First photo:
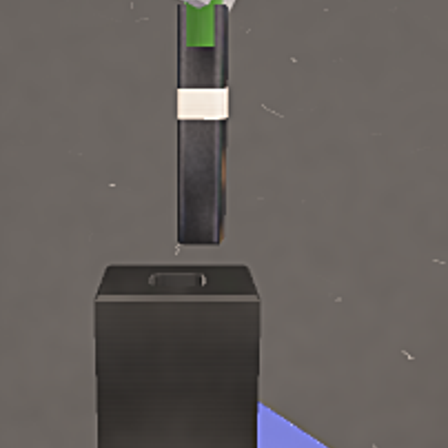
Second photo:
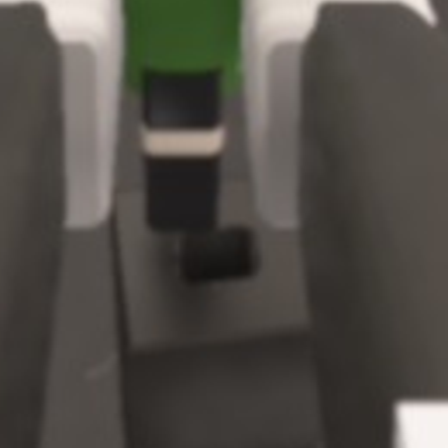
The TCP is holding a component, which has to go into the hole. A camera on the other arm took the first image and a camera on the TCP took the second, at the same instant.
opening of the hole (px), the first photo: (177, 279)
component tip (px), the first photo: (201, 240)
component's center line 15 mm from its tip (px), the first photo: (203, 49)
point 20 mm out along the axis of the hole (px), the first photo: (177, 19)
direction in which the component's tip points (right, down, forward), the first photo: [0.00, 0.93, 0.36]
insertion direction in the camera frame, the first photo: [0.00, 0.93, 0.36]
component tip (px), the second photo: (182, 211)
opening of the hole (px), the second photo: (217, 254)
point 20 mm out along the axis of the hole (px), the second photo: (222, 85)
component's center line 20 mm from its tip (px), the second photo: (181, 34)
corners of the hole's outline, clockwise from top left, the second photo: (174, 233), (252, 224), (262, 276), (181, 285)
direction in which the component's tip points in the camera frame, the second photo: [-0.01, 0.70, 0.71]
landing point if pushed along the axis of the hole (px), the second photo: (182, 232)
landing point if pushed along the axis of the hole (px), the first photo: (201, 274)
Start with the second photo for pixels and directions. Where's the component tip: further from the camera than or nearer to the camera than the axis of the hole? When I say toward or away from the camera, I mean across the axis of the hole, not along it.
further
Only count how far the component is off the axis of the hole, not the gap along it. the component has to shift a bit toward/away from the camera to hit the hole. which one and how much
toward, 1.7 mm
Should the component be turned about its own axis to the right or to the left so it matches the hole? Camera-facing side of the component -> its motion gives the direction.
right
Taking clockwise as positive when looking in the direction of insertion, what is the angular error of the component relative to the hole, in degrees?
7.4°
